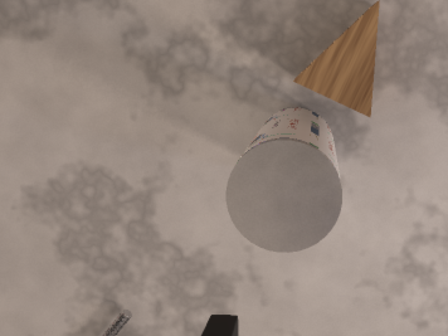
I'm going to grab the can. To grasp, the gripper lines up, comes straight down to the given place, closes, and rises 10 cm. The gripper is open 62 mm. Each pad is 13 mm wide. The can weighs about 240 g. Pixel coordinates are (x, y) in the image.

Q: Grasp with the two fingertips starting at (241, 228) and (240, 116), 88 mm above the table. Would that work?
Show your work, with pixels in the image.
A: Way in: clear.
The fingers overlap it by 46 mm from their tips.
They meet a corner or a slope.
That's too steep for friction to hold.
Answer: No
